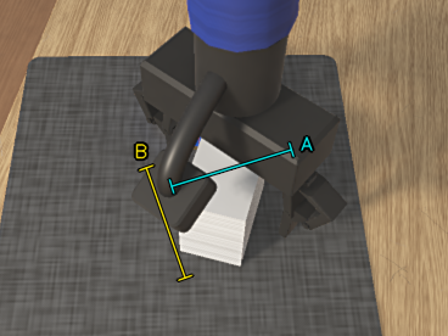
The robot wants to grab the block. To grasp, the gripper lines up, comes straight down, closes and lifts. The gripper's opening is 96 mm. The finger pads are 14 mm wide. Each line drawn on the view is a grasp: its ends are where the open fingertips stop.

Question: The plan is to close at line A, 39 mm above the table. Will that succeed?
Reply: Yes.
